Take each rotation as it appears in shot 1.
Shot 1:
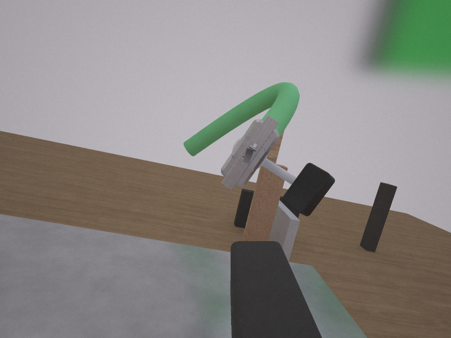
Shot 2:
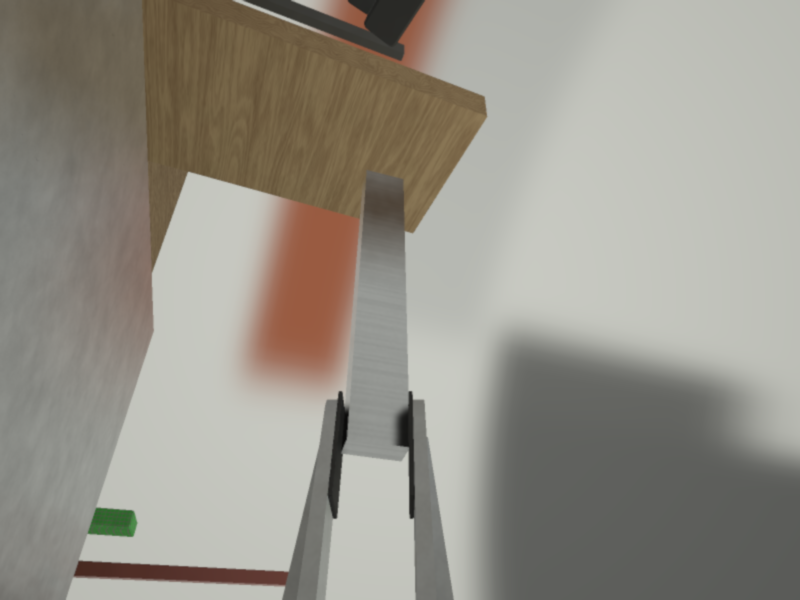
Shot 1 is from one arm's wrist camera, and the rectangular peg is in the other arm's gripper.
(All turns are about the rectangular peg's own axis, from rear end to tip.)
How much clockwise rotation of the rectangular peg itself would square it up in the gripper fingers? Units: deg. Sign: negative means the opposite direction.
16.2

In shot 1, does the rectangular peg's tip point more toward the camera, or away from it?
Toward

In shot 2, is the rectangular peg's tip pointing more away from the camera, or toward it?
Away
